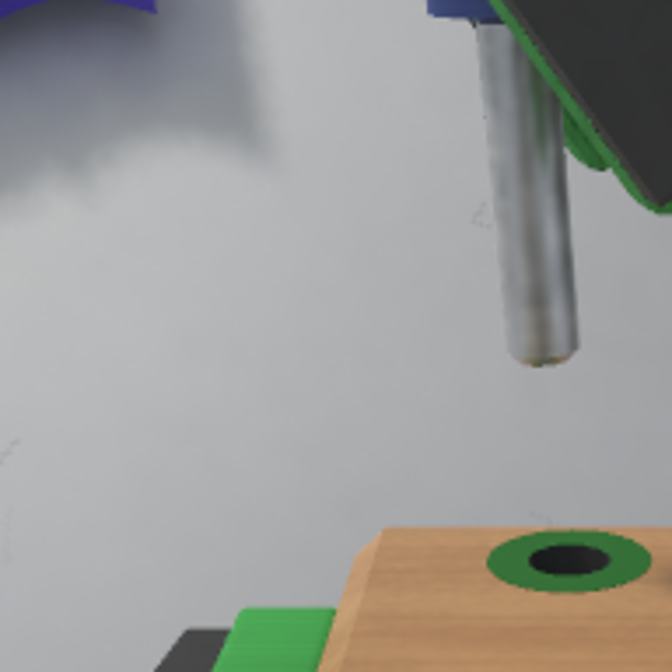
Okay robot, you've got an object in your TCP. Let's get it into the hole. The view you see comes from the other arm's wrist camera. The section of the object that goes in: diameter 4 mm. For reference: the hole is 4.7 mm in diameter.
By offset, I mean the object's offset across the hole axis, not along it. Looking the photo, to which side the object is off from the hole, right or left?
Left
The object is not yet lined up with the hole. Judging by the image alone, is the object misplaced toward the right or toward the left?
Toward the left
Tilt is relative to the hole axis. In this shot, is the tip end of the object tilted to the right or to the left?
It's tilted to the right.
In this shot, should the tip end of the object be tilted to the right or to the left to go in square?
It should be tilted to the left.
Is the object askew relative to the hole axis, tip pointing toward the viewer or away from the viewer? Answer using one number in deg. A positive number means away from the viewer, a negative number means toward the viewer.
-1.3
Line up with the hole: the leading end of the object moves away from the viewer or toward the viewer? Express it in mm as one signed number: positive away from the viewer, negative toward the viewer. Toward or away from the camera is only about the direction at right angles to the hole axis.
3.2
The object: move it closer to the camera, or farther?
Farther
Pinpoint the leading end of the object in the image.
[544, 359]
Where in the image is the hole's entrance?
[569, 560]
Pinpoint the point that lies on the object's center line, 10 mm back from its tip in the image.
[527, 168]
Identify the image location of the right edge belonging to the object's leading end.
[570, 357]
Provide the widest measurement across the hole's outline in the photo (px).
83
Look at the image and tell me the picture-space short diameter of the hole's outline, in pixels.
32
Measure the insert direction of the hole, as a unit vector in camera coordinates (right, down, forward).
[0.01, 0.90, 0.43]
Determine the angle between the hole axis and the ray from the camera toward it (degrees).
67.6
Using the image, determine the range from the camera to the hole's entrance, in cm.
12.2 cm
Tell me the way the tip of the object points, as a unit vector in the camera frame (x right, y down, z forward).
[0.08, 0.91, 0.41]
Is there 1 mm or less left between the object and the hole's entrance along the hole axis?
No
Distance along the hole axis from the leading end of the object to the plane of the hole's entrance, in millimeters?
12.8 mm
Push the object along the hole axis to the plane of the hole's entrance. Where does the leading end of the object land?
[548, 583]
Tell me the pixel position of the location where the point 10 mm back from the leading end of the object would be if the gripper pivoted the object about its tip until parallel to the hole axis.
[540, 168]
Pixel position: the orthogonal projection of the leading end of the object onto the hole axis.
[566, 341]
